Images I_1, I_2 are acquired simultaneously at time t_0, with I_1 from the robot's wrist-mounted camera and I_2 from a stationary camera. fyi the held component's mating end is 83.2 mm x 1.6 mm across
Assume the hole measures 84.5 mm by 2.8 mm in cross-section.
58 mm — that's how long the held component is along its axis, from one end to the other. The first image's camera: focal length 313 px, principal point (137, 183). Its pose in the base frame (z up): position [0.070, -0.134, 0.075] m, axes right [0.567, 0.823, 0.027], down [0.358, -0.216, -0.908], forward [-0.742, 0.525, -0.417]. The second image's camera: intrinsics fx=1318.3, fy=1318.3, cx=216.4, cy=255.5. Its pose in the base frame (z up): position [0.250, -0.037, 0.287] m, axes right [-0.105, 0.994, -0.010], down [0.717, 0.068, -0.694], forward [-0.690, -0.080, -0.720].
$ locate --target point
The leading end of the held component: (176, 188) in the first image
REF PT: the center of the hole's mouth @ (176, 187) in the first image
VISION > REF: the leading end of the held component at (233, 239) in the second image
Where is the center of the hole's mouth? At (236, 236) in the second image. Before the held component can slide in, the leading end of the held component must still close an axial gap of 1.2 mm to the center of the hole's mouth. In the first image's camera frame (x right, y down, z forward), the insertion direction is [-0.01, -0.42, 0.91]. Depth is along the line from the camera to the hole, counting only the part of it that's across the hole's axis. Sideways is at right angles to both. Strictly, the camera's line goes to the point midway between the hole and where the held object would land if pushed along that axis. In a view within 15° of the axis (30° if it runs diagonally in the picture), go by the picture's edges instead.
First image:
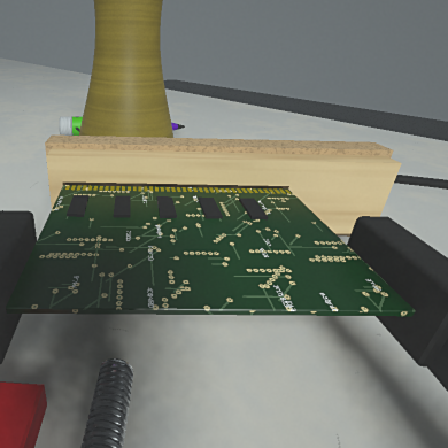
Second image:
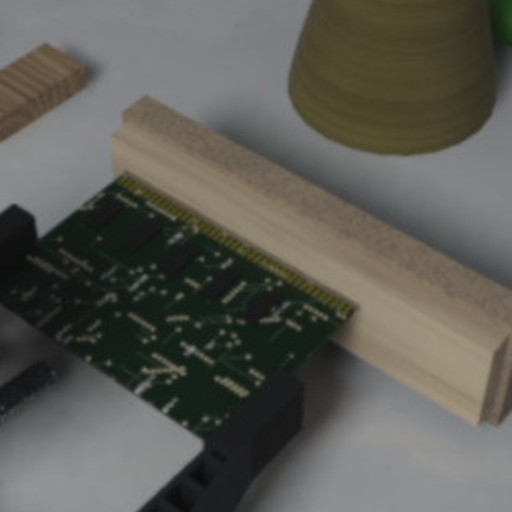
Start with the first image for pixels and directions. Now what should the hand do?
It's lined up and straight, so slide it straight in.
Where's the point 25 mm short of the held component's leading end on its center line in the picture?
(187, 225)
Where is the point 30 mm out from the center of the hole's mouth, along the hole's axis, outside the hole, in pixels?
(190, 232)
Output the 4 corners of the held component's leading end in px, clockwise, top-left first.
(68, 184), (283, 188), (282, 192), (69, 188)
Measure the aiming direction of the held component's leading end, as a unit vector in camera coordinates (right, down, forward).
[-0.02, -0.42, 0.91]
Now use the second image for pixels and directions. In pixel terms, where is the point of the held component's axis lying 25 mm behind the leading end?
(174, 290)
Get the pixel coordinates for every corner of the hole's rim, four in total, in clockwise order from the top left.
(126, 170), (358, 303), (357, 310), (127, 177)
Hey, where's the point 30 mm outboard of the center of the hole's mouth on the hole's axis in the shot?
(165, 298)
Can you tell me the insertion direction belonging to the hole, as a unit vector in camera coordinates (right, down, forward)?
[0.64, -0.56, 0.53]
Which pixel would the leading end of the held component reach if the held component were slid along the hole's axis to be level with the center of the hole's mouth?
(236, 236)
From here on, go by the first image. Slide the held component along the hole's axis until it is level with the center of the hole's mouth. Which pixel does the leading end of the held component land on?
(176, 187)
